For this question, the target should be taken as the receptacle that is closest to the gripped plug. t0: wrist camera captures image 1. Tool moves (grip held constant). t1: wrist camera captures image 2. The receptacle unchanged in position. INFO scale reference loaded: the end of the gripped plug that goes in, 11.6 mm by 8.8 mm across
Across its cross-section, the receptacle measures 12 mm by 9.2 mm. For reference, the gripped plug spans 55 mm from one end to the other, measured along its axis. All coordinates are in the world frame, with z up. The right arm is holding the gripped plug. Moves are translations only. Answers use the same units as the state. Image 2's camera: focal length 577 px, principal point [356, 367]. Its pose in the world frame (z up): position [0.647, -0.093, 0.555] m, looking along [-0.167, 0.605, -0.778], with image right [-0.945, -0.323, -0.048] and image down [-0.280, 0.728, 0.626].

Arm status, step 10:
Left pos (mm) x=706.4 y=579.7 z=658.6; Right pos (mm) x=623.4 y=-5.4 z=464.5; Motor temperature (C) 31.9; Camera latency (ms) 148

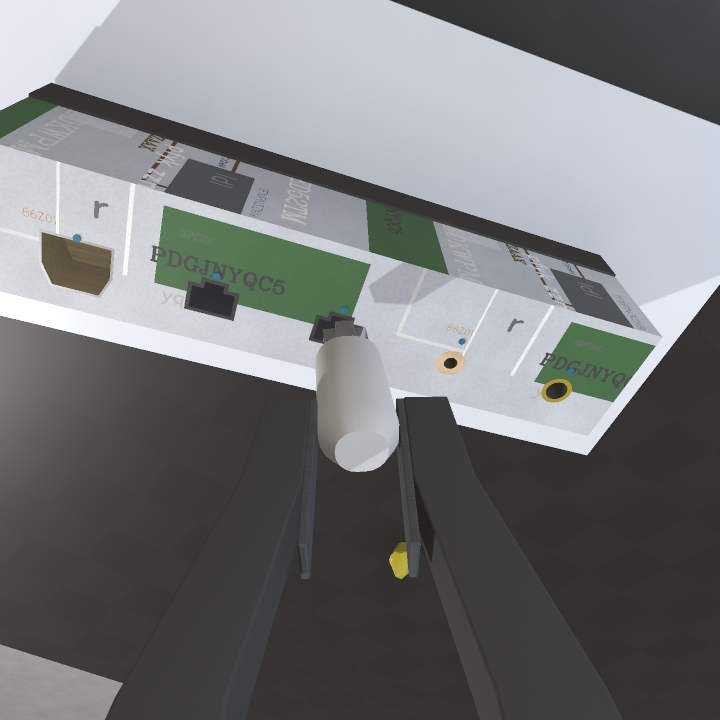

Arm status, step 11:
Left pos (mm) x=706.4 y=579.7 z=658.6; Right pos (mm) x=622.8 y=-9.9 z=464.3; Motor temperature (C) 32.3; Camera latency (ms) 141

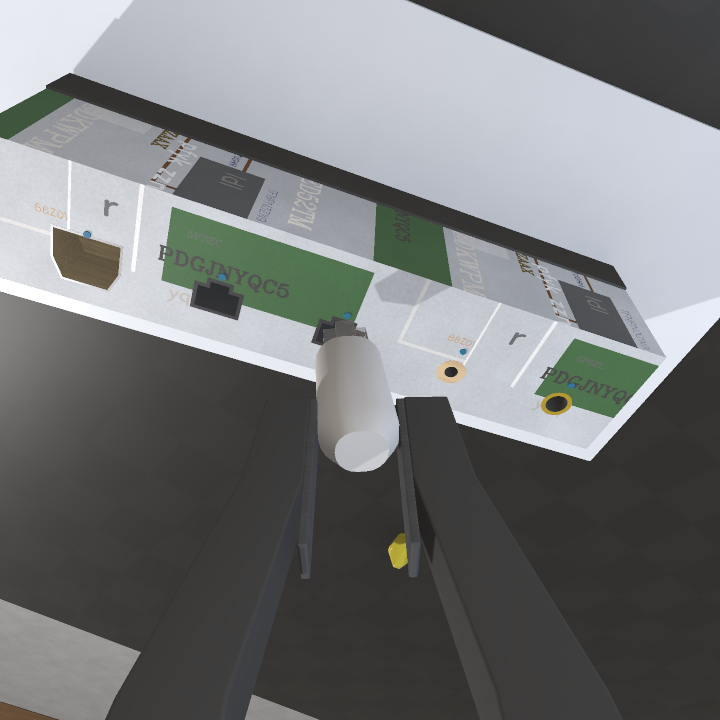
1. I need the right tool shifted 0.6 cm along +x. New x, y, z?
x=628.8 y=-9.9 z=464.3
